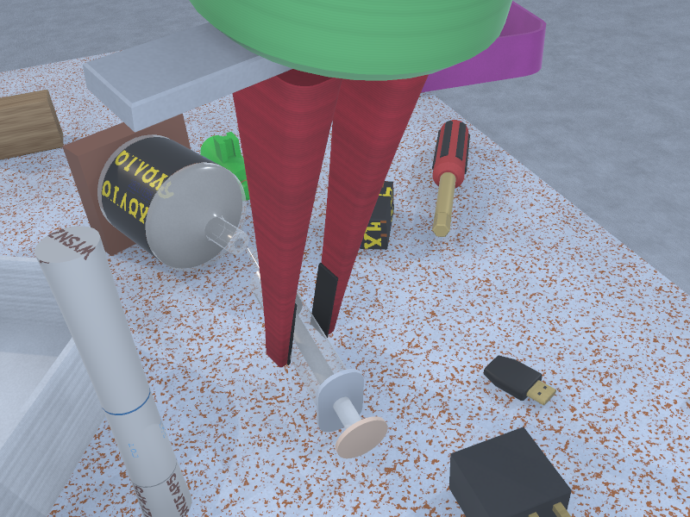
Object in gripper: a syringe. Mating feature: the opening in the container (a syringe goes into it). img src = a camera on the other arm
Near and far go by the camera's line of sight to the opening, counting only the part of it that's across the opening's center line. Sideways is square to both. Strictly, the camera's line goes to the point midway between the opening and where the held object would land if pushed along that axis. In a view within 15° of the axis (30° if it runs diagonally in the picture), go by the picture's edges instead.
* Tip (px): (249, 249)
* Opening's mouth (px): (239, 243)
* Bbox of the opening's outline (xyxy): [234, 238, 244, 249]
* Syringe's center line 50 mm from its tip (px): (300, 335)
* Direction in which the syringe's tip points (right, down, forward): [-0.45, -0.61, 0.65]
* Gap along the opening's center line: 8.4 mm
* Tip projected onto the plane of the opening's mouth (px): (237, 241)
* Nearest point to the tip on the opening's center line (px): (251, 251)
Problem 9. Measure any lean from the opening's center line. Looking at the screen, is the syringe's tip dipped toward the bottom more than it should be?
No
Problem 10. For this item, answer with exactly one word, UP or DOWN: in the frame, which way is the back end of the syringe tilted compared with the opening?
DOWN
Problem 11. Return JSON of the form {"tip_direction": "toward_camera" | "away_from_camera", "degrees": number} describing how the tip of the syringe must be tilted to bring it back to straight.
{"tip_direction": "toward_camera", "degrees": 5}
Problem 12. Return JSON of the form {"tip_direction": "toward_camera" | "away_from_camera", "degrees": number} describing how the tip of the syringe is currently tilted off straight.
{"tip_direction": "away_from_camera", "degrees": 5}
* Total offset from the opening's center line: 1.4 mm
